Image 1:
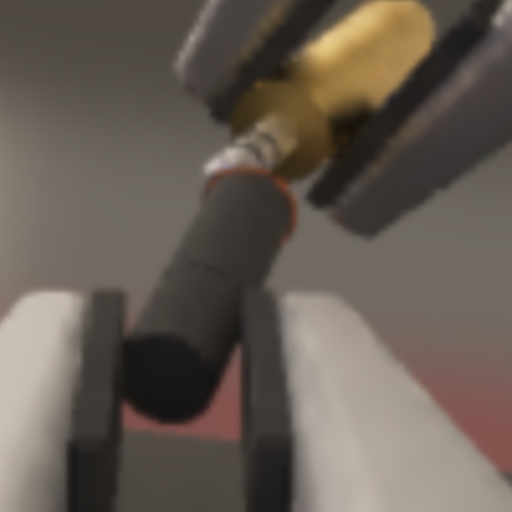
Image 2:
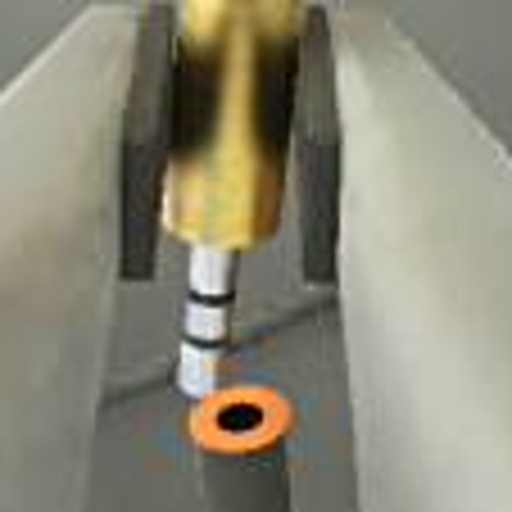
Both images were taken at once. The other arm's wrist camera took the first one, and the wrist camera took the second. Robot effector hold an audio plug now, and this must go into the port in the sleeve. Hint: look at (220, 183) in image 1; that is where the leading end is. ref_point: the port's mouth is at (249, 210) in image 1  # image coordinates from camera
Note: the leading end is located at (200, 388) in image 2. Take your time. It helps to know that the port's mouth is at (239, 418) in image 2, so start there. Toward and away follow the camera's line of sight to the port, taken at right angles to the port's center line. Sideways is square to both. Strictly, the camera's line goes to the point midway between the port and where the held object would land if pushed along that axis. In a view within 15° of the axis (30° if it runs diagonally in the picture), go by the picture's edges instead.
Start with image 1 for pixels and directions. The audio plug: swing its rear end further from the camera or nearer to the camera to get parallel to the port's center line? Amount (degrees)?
3° nearer
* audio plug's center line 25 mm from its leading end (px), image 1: (319, 99)
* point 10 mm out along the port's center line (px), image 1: (276, 156)
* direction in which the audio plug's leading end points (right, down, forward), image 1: [-0.32, 0.18, -0.93]
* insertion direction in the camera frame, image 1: [-0.19, 0.30, -0.93]
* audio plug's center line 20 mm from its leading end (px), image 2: (228, 141)
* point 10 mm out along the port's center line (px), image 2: (230, 297)
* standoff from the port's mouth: 2.2 mm
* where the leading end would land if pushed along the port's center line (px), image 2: (203, 414)
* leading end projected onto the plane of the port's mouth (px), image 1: (214, 195)

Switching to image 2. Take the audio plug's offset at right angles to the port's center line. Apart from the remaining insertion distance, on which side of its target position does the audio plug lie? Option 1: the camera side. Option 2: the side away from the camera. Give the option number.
2

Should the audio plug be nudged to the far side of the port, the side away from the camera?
No
